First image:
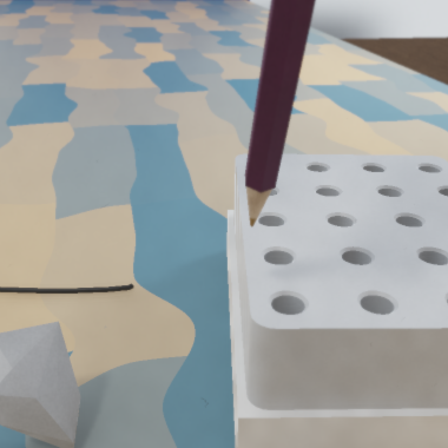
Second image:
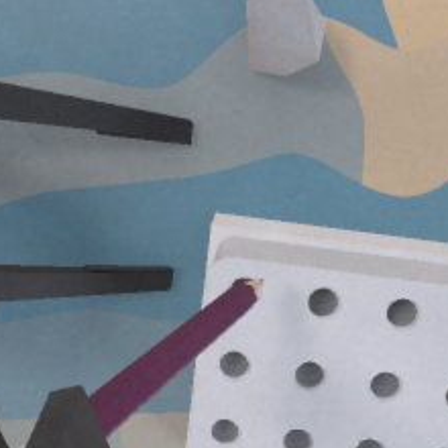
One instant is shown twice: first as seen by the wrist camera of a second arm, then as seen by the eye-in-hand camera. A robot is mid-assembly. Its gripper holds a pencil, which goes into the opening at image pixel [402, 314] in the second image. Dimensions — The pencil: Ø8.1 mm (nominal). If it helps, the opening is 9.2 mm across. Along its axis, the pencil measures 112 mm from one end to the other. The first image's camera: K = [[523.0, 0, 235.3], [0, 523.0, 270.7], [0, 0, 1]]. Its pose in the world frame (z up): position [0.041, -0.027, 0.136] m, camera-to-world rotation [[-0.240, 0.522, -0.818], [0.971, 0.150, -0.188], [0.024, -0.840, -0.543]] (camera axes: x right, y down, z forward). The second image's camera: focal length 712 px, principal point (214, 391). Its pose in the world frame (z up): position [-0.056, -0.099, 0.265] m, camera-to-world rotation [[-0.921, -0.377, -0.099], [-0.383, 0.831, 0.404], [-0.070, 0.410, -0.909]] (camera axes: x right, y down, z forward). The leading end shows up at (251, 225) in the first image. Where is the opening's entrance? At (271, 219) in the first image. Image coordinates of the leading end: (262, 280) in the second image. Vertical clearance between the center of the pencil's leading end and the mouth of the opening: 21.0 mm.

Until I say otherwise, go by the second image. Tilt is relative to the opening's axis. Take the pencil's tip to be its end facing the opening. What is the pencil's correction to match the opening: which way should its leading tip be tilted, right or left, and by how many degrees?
Left, 18.3 degrees

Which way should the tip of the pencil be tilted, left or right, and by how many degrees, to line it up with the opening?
Left, 18.3 degrees

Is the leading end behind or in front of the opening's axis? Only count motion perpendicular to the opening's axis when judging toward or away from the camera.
In front

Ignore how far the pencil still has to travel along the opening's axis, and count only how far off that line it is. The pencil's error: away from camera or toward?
Toward the camera.
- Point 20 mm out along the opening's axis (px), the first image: (275, 164)
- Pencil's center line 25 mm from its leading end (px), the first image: (266, 146)
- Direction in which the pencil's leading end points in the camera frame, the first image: [-0.10, 0.62, 0.78]
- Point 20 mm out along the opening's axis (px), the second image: (414, 336)
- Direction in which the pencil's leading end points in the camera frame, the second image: [0.39, -0.41, 0.83]
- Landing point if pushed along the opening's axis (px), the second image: (263, 261)
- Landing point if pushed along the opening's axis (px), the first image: (248, 292)
